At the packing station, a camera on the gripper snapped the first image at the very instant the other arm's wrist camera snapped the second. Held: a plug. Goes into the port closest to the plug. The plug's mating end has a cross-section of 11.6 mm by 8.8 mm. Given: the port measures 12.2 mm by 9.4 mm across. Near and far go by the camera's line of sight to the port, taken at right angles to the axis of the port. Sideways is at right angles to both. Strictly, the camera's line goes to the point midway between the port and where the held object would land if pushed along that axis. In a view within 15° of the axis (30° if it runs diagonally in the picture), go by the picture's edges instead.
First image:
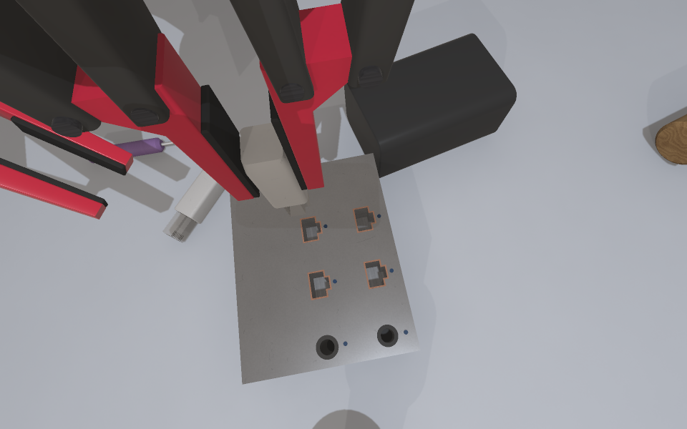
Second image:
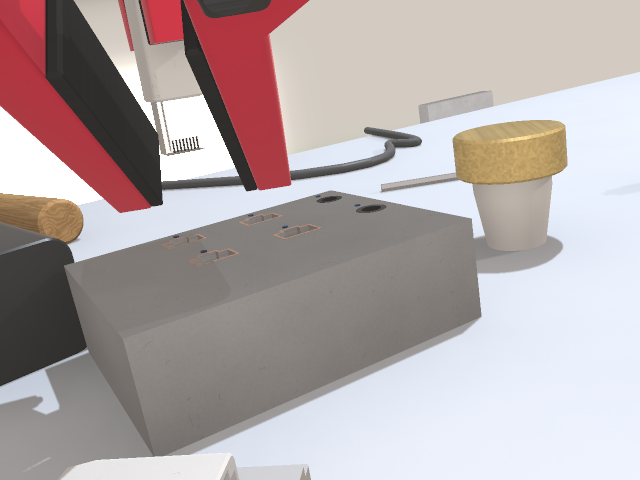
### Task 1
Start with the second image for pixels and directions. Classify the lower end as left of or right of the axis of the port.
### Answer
Left

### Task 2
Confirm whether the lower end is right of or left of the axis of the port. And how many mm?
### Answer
1.8 mm left

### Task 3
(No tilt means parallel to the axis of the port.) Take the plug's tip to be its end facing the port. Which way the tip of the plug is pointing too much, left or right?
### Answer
It points too much to the left.

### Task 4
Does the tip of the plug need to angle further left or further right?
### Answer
Further right
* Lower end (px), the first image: [297, 202]
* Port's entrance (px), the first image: [309, 229]
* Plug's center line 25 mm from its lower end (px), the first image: [282, 179]
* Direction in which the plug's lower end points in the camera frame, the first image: [0.07, 0.31, 0.95]
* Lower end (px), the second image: [183, 151]
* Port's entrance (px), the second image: [213, 257]
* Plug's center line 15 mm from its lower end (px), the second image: [173, 98]
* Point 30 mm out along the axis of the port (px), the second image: [192, 159]
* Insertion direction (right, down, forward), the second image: [0.16, 0.95, 0.28]
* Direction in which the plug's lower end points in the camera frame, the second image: [0.13, 0.95, 0.28]
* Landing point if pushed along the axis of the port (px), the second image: [207, 258]
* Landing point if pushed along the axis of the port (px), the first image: [309, 226]

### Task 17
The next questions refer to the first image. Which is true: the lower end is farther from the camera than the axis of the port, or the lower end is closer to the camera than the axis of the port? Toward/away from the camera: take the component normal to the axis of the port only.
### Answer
Farther

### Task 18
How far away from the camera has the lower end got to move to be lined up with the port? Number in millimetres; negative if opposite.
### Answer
-1.7
